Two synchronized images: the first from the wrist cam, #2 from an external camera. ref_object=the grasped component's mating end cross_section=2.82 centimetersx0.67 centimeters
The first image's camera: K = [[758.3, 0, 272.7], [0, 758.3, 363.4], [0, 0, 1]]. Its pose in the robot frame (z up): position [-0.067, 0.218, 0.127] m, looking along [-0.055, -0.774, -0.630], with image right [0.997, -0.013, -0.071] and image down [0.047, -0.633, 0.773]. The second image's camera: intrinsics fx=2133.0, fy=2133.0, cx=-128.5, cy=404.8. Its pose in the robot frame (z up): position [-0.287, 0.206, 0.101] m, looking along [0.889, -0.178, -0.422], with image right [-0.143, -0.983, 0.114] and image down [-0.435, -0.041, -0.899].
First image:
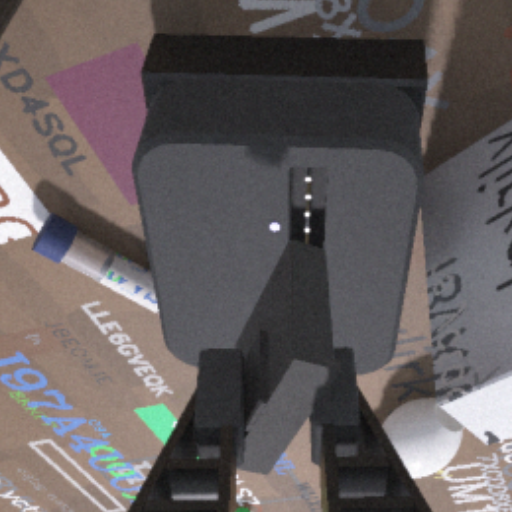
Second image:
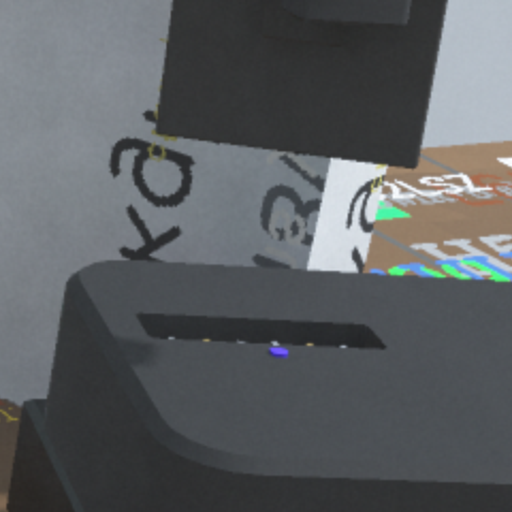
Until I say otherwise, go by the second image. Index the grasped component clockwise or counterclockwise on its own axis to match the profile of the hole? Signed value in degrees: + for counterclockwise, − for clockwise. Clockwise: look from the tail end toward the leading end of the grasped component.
22

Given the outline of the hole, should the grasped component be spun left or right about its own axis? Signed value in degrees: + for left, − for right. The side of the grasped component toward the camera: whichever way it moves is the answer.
-22
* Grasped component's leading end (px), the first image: [277, 300]
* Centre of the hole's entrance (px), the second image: [260, 331]
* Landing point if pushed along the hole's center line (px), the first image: [285, 213]
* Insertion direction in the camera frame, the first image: [0.07, -0.77, 0.63]
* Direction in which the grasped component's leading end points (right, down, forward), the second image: [-0.09, 0.93, 0.35]
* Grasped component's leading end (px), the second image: [285, 145]
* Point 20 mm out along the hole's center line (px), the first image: [302, 298]
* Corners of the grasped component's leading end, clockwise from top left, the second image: [160, 122], [416, 156], [417, 170], [153, 134]
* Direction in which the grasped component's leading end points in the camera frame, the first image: [-0.01, -0.76, 0.65]

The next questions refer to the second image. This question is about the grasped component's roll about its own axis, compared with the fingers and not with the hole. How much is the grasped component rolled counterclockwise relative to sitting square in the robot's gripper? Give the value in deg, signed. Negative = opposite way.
-22
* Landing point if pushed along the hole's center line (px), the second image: [244, 344]
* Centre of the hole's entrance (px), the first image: [306, 226]
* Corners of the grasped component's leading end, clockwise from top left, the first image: [289, 237], [327, 248], [267, 353], [234, 345]

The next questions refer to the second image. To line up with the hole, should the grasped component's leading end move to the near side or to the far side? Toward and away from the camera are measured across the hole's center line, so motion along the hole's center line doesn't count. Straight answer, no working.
Far side

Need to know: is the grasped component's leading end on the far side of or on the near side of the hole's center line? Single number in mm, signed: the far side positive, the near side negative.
-5.2
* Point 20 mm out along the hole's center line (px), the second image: [295, 167]

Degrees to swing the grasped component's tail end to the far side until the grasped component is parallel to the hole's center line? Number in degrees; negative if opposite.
-4

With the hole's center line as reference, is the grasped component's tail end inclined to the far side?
Yes

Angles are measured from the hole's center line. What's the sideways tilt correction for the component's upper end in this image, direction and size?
Right, 3°

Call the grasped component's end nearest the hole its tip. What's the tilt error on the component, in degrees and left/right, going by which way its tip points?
3° right
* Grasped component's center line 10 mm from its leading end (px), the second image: [300, 54]

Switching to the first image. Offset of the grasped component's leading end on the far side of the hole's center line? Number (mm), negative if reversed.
-3.1

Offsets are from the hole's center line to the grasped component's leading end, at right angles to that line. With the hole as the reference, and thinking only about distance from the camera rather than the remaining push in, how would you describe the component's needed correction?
Further from the camera
